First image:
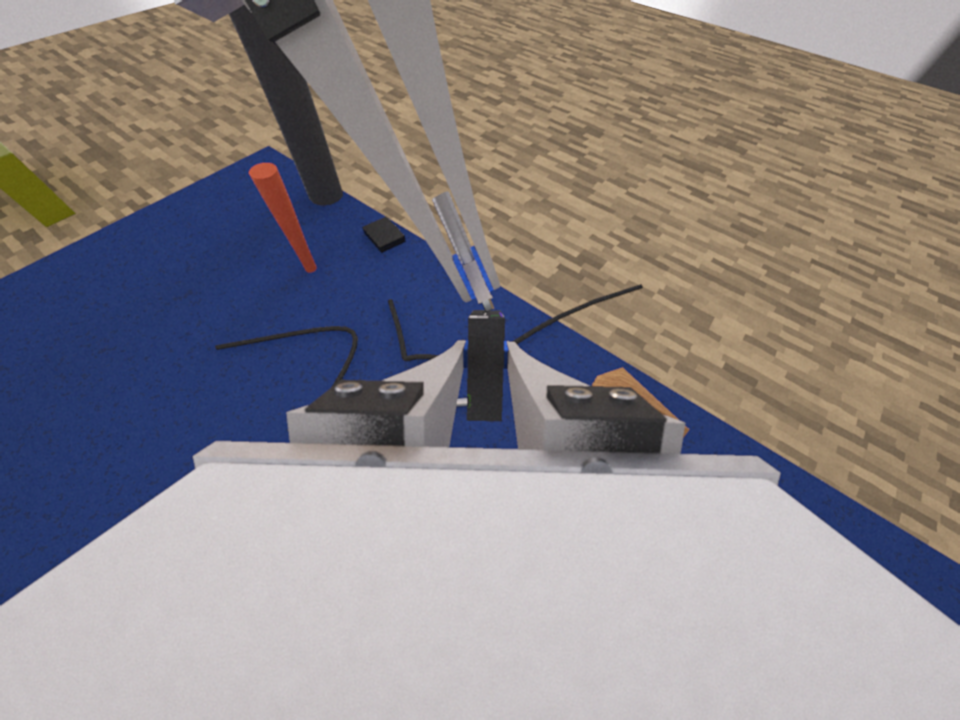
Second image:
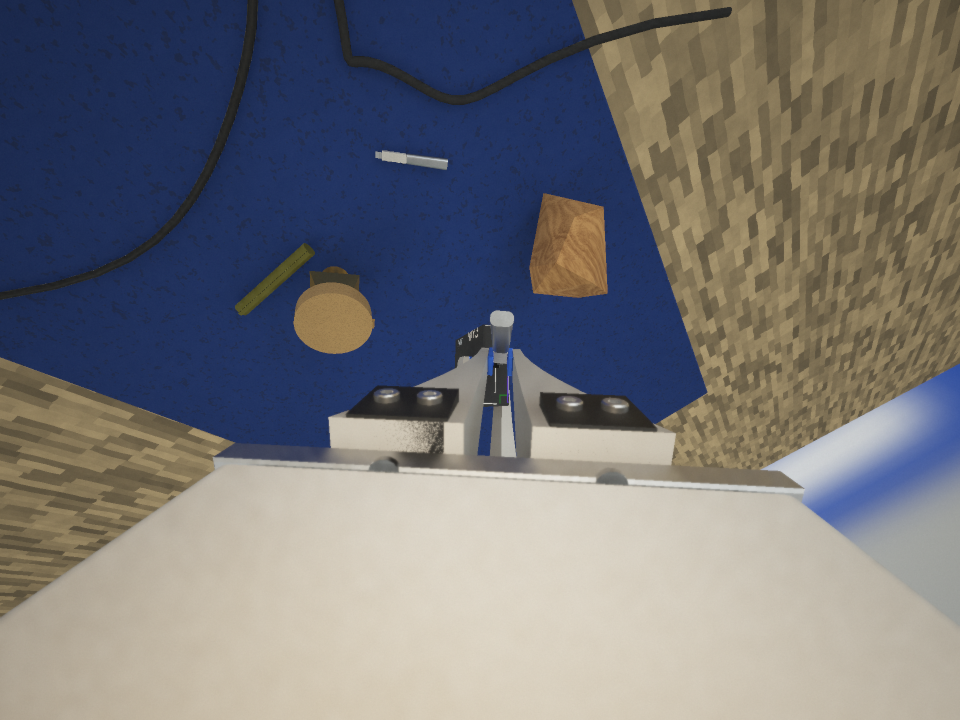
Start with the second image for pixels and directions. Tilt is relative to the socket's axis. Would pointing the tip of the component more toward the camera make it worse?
No
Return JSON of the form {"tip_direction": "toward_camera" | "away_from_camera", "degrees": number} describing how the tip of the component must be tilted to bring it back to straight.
{"tip_direction": "toward_camera", "degrees": 21}
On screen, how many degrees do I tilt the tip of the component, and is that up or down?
15°, up
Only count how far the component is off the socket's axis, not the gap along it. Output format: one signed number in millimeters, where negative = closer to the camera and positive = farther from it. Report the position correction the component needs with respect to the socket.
-2.2
